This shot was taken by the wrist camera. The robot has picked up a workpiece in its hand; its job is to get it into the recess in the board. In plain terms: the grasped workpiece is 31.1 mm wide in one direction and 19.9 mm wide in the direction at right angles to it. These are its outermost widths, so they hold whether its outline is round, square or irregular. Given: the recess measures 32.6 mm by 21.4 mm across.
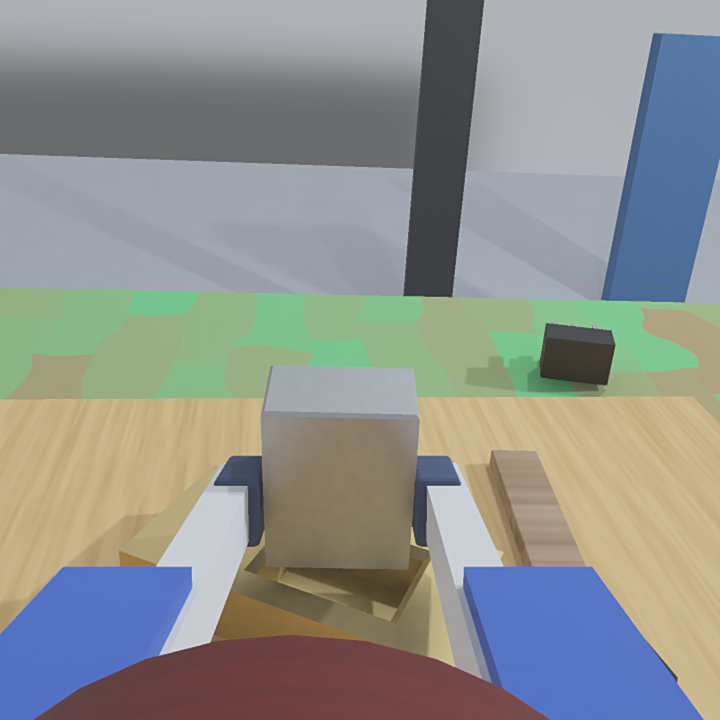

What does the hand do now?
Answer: Swing the workpiece's back end 2.7 degrees to the far side, pivoting on its lower end. Roll it 23.5 degrees clockwise, as seen from its back end. Move the workpiece 1.1 mm right and 2.2 mm to the near side. Then guide it straight in.
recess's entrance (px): (341, 560)
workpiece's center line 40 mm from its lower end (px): (341, 389)
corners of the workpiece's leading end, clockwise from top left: (277, 512), (400, 515), (404, 569), (269, 566)
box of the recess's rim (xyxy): [255, 515, 424, 614]
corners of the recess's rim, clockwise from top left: (299, 515), (424, 554), (391, 614), (255, 567)
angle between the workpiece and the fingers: 69.5 degrees
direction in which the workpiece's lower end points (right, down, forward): [-0.03, 0.88, 0.48]
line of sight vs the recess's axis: 50.1 degrees
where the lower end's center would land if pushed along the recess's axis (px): (337, 554)
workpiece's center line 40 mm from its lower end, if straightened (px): (345, 385)
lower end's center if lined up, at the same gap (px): (342, 546)
